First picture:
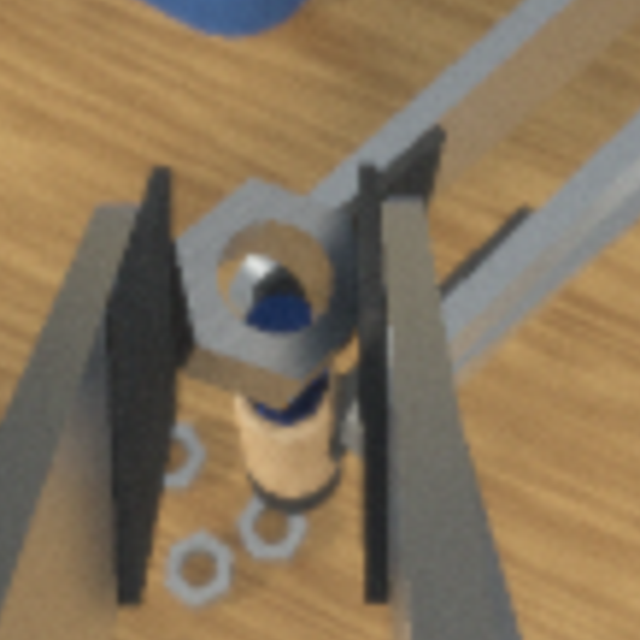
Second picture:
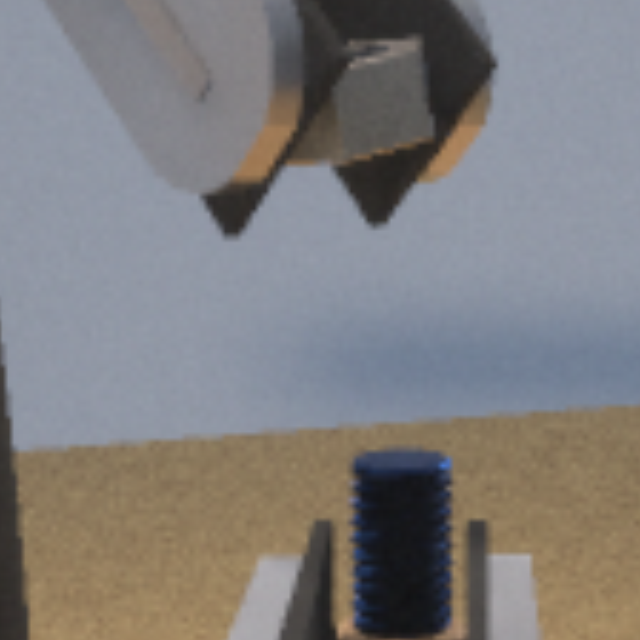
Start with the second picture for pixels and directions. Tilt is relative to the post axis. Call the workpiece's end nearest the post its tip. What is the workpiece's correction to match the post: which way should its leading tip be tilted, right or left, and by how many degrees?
Left, 10 degrees
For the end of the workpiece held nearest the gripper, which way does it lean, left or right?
left
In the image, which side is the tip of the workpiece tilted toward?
Right
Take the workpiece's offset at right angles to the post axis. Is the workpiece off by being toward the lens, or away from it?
Away from the lens, 6.5 mm.
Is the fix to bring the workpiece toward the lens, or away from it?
Toward the lens, 6.5 mm.
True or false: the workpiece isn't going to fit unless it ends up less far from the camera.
True
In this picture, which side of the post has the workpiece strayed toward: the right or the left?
It has strayed toward the left.
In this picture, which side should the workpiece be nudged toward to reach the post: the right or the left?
It should be nudged toward the right.
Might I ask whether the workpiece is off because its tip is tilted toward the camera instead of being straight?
No
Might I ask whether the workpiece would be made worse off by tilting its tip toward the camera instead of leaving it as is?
No
